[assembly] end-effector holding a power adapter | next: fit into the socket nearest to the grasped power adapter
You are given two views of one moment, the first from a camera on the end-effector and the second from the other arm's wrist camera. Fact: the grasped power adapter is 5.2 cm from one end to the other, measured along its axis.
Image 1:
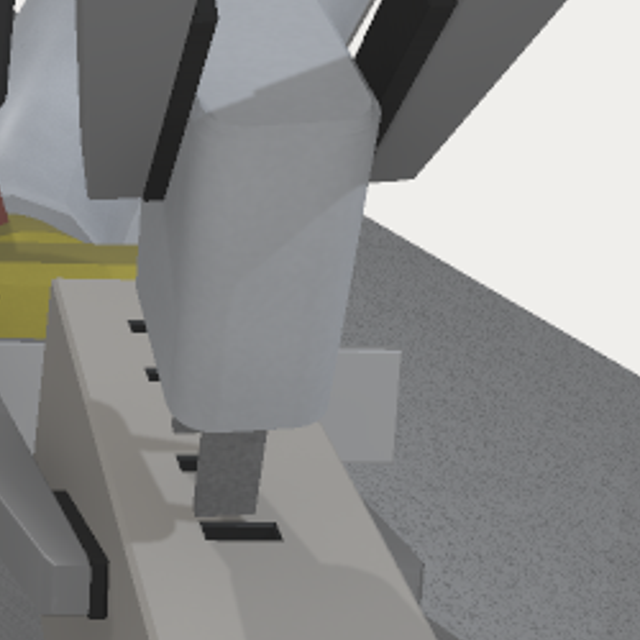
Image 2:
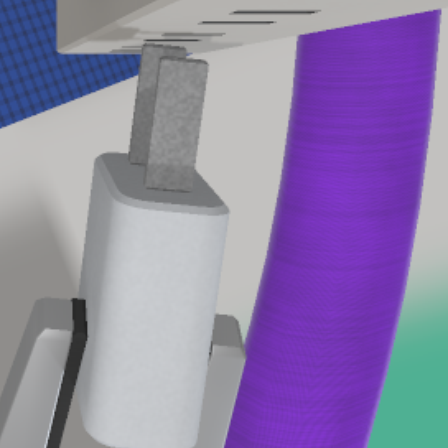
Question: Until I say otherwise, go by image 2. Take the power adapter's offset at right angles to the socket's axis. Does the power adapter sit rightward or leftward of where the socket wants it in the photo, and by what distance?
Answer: Leftward, 1.1 mm

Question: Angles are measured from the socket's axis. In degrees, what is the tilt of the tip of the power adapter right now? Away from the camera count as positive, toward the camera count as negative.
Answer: -9.5°

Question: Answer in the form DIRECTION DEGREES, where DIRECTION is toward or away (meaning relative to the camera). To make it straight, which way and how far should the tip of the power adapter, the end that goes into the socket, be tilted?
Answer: away 9.5

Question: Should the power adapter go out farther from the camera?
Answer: Yes

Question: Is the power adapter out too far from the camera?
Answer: No

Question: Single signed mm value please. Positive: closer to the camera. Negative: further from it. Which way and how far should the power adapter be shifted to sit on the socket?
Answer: -2.2

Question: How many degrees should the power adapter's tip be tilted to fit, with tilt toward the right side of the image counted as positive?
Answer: -7.9°

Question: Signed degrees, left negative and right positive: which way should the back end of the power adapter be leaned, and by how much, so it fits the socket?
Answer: +7.9°

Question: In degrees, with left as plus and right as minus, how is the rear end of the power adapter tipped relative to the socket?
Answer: +7.9°
